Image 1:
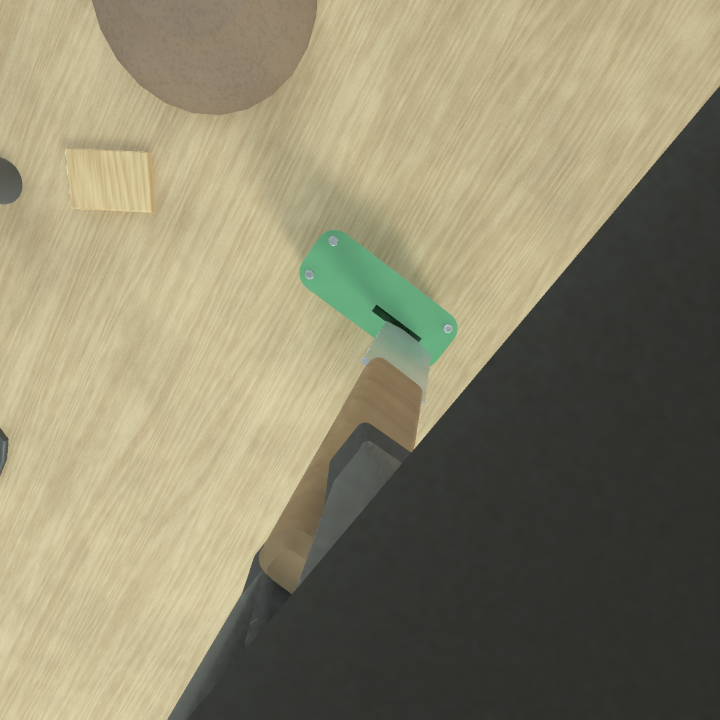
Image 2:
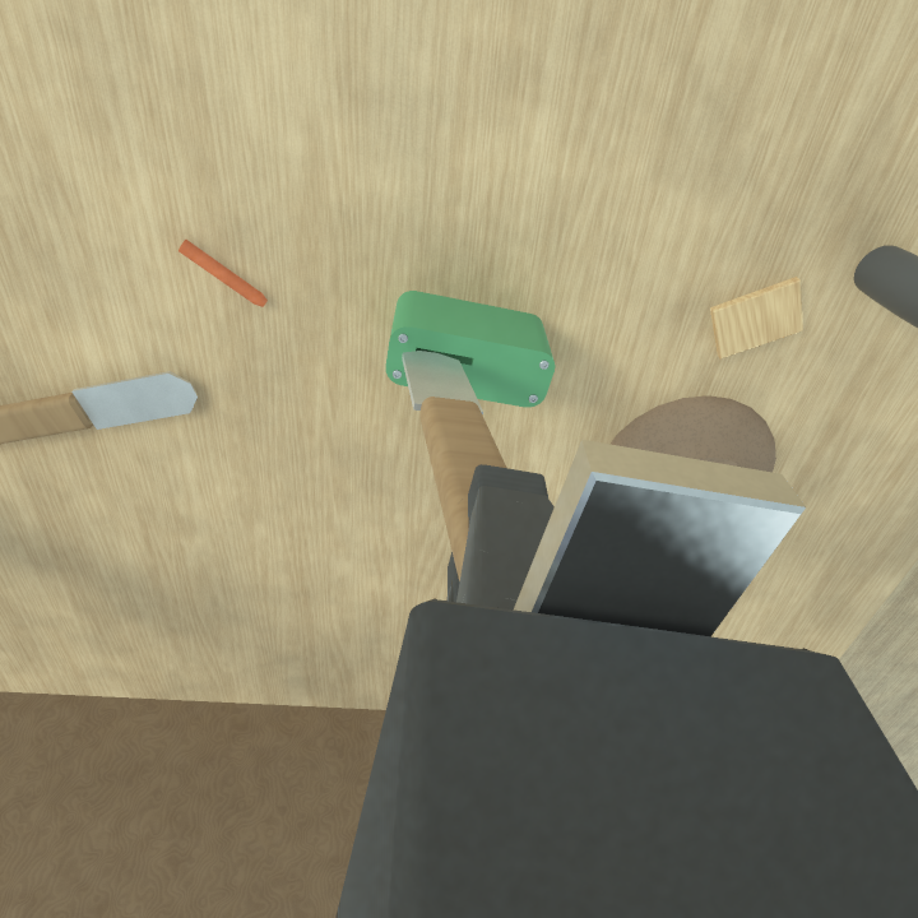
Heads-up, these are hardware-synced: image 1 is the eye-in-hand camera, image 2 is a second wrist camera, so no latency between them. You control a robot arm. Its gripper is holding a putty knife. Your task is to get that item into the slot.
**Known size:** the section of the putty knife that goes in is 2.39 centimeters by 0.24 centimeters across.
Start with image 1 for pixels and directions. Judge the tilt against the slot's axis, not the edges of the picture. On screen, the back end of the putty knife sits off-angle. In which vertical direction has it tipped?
Down
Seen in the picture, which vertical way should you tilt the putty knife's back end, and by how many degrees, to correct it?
Up, 3°
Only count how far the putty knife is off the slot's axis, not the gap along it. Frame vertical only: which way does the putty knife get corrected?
Toward the top
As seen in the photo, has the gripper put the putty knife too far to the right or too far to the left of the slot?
It has put it too far to the right.
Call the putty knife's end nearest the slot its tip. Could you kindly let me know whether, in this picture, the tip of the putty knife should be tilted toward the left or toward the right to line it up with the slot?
The tip should be tilted toward the left.
